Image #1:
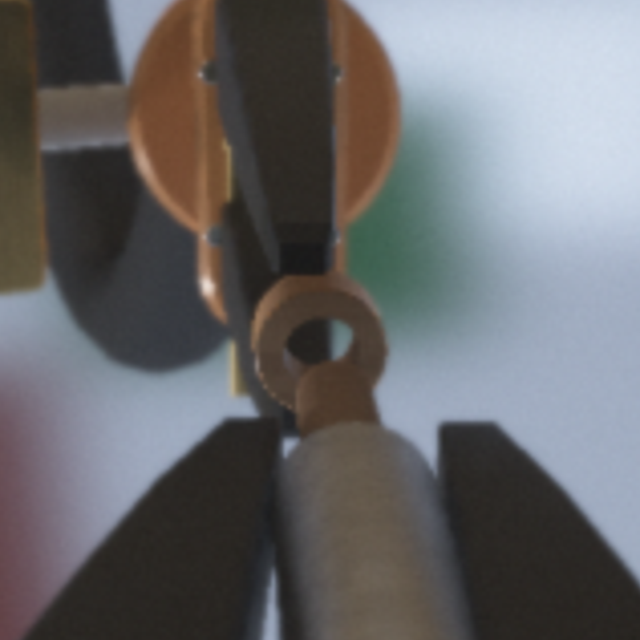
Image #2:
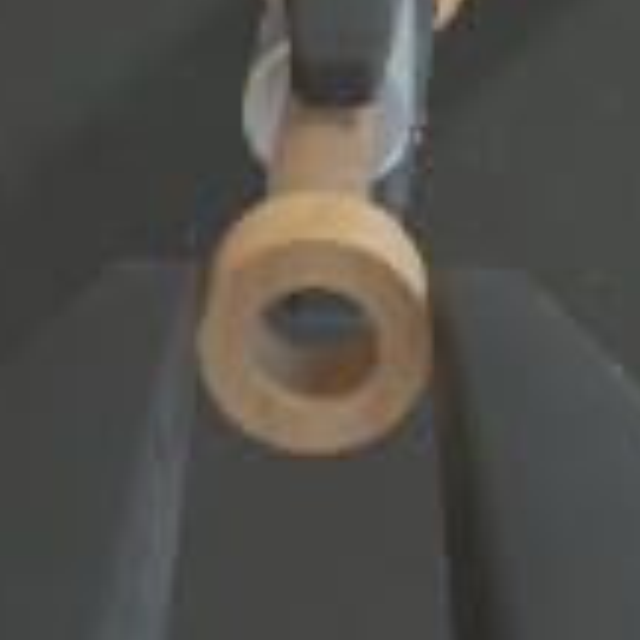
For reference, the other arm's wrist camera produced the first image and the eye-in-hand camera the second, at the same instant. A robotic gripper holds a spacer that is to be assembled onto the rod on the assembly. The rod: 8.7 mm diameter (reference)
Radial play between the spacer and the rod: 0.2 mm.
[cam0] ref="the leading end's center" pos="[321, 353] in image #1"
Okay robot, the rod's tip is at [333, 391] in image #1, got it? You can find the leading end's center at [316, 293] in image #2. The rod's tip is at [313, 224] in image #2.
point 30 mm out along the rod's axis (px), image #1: [318, 307]
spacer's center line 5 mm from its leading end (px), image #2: [315, 321]
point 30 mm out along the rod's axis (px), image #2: [293, 391]
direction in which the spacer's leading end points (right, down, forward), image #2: [0.02, -0.43, 0.90]
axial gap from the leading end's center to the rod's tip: 14.7 mm
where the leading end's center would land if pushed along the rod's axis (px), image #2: [324, 220]
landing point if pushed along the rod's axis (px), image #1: [329, 398]

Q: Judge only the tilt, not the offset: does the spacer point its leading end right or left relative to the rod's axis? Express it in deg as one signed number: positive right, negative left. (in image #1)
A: 1

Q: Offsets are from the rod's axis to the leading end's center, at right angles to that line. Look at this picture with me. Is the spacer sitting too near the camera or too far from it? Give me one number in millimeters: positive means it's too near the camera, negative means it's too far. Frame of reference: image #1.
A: -0.8 mm

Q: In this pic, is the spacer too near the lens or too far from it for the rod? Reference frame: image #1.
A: Too far
